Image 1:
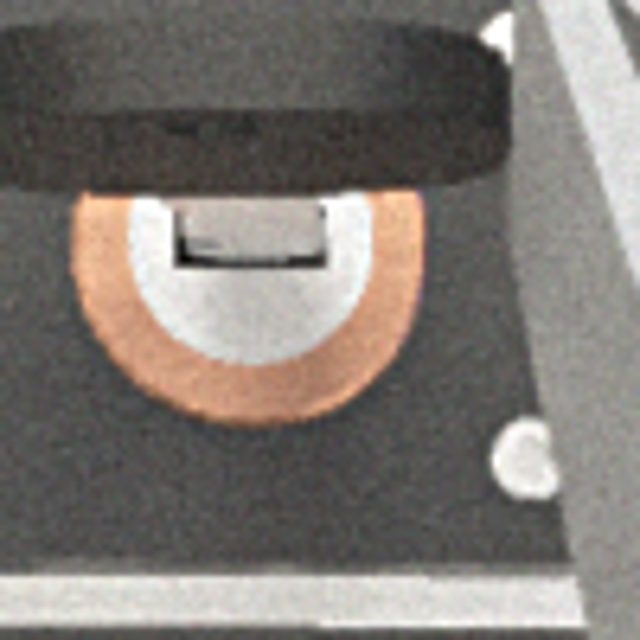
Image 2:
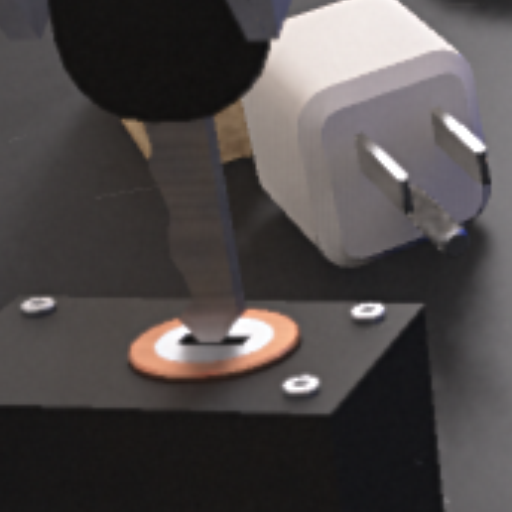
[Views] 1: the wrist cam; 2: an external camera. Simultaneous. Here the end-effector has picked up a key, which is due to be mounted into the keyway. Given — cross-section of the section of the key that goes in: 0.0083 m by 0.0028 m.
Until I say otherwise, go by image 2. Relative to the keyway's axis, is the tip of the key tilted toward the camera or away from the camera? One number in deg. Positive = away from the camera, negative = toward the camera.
-1
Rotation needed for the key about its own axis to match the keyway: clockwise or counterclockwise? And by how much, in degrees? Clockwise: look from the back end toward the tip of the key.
0°
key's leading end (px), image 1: [251, 234]
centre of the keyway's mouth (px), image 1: [250, 236]
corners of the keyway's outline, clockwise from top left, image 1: [174, 205], [327, 205], [328, 268], [173, 267]
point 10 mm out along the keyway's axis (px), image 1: [252, 212]
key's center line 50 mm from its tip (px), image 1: [211, 81]
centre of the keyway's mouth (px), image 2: [214, 340]
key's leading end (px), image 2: [214, 338]
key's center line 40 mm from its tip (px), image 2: [161, 26]
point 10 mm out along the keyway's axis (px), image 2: [204, 264]
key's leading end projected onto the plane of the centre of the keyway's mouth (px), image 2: [214, 339]
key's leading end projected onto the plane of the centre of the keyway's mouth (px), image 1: [251, 235]
